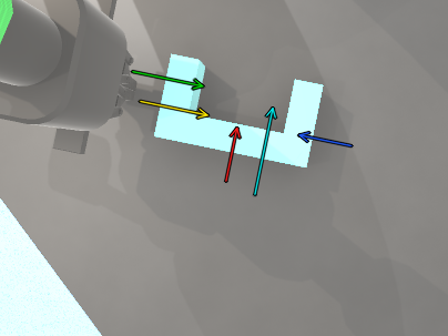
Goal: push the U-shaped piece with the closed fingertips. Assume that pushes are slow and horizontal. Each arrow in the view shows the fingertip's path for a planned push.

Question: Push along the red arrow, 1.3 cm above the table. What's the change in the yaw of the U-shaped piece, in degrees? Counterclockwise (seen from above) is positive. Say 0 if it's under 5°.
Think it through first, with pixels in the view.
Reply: The push goes from (226, 181) to (237, 128).
In the view, it goes mostly up.
The center of mass is at (238, 122).
The push's line passes through the center of mass.
Pushing up, through the center of mass, slides it with almost no turn.
Answer: 0
